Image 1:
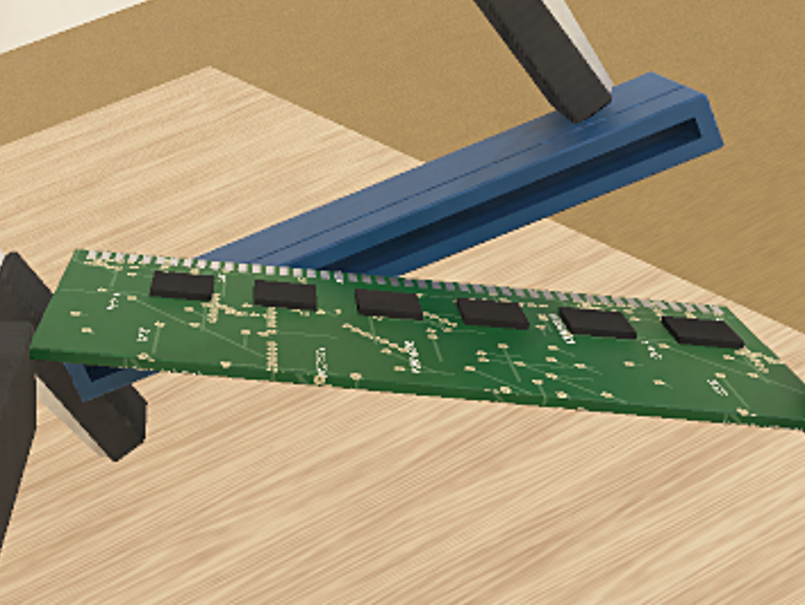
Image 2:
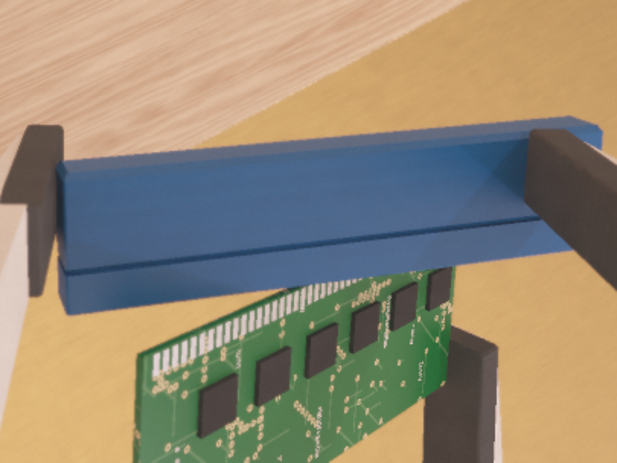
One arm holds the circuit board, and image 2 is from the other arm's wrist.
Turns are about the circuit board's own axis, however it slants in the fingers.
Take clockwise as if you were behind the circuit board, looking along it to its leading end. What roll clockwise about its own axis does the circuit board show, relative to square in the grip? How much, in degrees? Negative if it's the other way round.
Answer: 4

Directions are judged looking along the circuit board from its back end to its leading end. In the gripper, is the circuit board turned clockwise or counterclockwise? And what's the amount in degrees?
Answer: 4° clockwise

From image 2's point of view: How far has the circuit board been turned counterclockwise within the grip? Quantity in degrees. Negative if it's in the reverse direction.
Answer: 4

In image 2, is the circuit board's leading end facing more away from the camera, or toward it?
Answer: Toward

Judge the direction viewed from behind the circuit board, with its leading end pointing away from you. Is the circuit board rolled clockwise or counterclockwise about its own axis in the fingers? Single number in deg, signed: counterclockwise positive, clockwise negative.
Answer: -4
